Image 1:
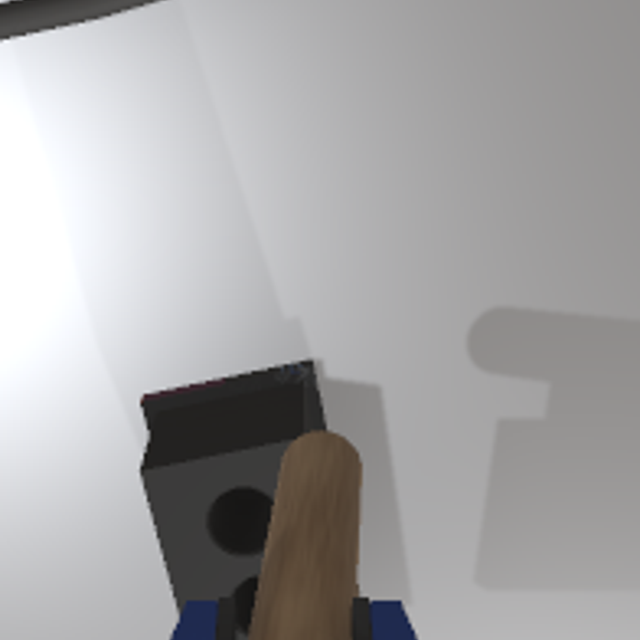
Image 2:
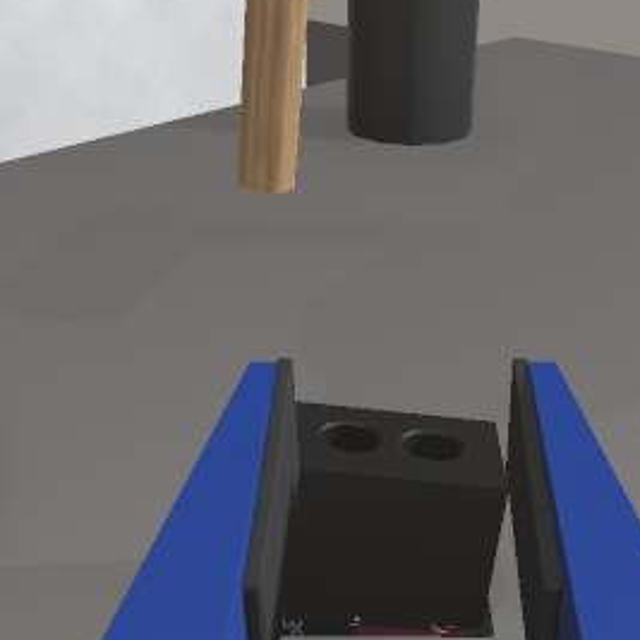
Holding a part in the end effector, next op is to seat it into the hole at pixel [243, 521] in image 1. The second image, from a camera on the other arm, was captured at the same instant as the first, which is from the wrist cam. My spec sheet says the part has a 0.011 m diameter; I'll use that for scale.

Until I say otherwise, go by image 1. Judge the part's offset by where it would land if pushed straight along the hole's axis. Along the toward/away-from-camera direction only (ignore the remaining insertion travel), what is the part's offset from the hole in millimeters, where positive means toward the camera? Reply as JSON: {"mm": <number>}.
{"mm": 24.9}
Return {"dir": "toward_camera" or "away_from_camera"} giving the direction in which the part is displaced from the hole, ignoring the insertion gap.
{"dir": "toward_camera"}
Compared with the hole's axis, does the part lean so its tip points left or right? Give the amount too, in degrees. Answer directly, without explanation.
3° right
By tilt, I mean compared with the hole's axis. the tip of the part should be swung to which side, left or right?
left
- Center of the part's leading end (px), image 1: (321, 470)
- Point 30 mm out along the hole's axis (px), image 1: (237, 594)
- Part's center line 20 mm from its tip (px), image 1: (315, 525)
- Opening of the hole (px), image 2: (351, 436)
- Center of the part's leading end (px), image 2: (265, 183)
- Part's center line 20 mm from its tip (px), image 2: (272, 78)
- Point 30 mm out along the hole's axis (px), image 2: (368, 295)
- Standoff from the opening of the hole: 43.9 mm
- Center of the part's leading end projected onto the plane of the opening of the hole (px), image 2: (249, 387)
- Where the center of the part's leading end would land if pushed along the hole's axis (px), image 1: (317, 378)
